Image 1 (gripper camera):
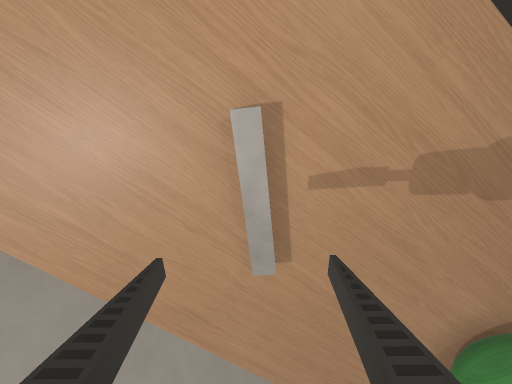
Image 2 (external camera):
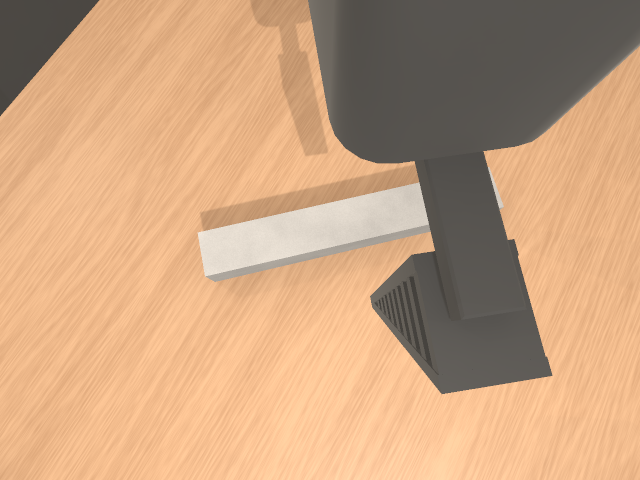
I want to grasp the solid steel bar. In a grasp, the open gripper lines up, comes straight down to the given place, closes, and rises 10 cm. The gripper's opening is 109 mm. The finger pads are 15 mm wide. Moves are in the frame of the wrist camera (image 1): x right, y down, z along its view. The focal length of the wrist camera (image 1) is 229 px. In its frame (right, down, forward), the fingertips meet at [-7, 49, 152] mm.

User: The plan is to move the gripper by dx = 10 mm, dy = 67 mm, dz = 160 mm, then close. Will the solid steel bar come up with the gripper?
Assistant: No.

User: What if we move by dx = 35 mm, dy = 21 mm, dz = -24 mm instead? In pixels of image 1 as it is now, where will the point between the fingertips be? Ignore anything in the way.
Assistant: [306, 317]

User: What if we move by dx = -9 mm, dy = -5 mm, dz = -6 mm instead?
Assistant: [231, 262]
